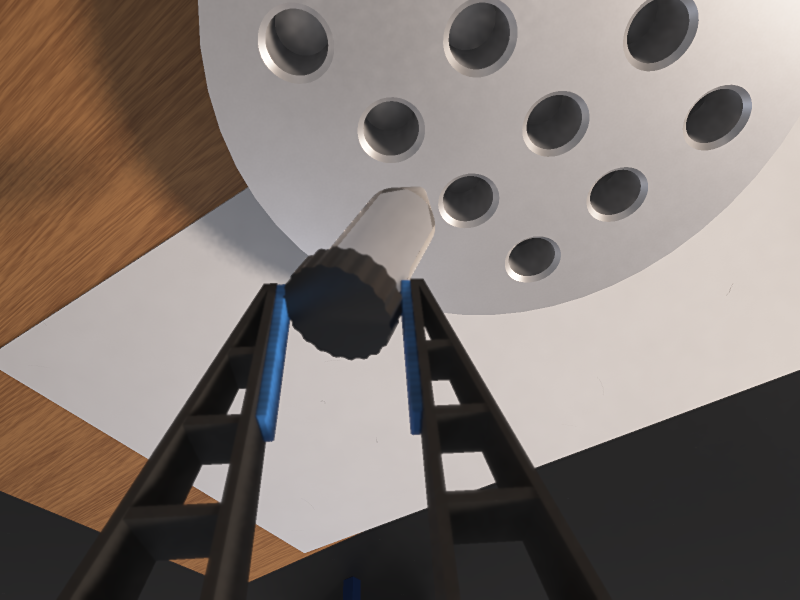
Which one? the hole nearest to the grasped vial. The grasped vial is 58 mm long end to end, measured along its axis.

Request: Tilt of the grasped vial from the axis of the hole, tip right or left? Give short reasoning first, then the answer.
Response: Tip at (418,194)
50 mm back along its center line: (351,292)
If it were straight, that would be at (438,307)
The difference has a component of 83.5 px left
At about 4.7 px/mm, that's 83.5 / 4.7 = 17.8 mm
Its back end leans asin(17.8 / 50) = 21° that way, so its tip points right
=> Right
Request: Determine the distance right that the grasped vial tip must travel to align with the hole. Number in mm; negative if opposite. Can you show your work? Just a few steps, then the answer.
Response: Tip at (418,194), hole at (391,131)
Gap along the axis ≈ 46.7 mm
Pushed straight in, it lands at (407,130)
Its miss has a component of 16.5 px right
Scale that way ≈ 2.84 px/mm
Offset = 16.5 / 2.84 = 5.8 mm
=> -5.8
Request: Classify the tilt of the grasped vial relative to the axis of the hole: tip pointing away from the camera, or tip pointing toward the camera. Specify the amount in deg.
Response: Away, 5°
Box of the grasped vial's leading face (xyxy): [410, 186, 426, 201]
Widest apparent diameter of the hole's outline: 56 px
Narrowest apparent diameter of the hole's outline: 54 px
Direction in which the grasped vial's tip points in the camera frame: [0.31, -0.57, 0.76]
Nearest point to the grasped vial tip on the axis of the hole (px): (398,195)
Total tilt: 21°
